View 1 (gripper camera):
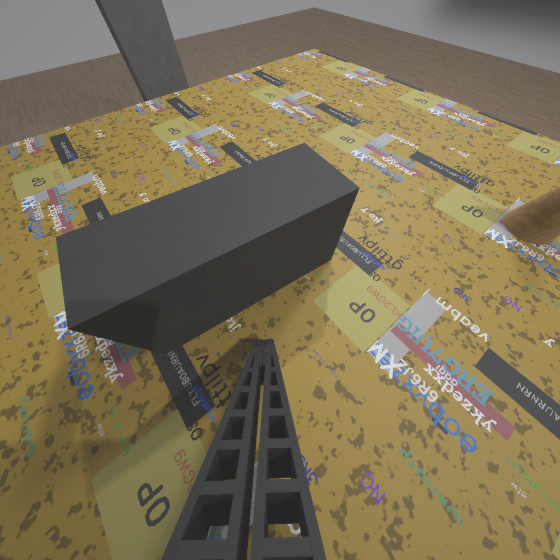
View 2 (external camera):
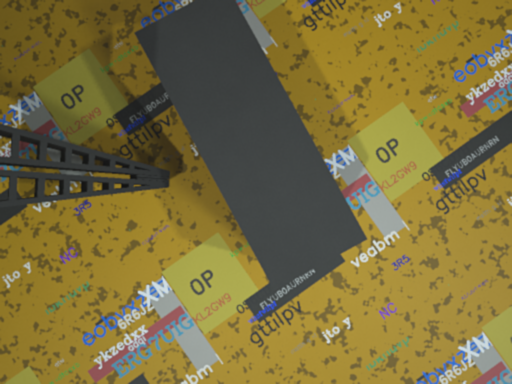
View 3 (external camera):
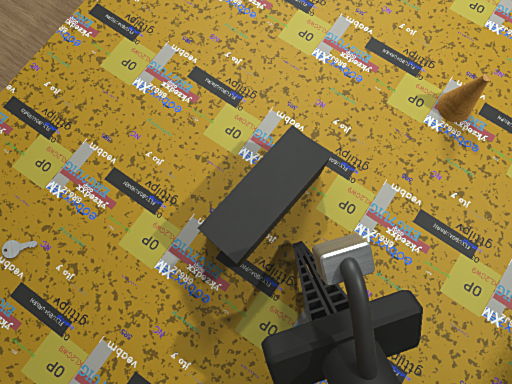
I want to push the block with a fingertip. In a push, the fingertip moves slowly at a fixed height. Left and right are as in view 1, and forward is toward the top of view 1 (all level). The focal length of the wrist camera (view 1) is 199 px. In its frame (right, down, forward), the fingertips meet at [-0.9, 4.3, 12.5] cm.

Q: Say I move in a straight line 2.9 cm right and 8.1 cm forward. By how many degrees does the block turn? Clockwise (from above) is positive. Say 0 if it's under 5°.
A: -17

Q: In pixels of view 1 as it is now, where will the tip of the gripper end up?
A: [303, 243]
